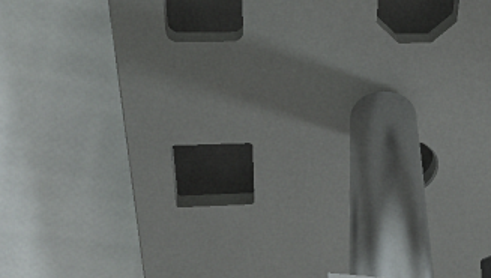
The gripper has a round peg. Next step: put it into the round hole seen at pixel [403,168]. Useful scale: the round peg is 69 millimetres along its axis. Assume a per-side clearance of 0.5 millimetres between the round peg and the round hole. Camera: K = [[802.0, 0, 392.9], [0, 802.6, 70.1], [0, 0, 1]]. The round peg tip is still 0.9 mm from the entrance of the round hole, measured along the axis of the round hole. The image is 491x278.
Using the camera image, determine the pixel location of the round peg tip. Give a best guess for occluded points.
(383, 118)
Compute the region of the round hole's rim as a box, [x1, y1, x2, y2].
[369, 141, 436, 194]
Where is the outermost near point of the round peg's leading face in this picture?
(376, 91)
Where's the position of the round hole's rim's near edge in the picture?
(397, 142)
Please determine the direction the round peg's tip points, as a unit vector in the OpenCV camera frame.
[-0.04, -0.55, 0.83]
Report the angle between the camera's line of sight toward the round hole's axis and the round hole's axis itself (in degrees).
40
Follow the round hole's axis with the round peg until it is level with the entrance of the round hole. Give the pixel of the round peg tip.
(382, 116)
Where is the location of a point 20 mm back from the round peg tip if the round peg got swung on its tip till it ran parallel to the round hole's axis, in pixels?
(397, 178)
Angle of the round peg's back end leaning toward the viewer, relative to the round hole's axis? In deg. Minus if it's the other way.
-1
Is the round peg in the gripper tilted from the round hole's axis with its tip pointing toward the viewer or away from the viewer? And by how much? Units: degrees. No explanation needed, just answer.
1 degree toward
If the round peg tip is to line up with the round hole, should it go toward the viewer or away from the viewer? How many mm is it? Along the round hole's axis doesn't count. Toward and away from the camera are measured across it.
15.4 mm away
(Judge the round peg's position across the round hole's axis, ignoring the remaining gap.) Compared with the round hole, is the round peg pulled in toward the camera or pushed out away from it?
Pulled in
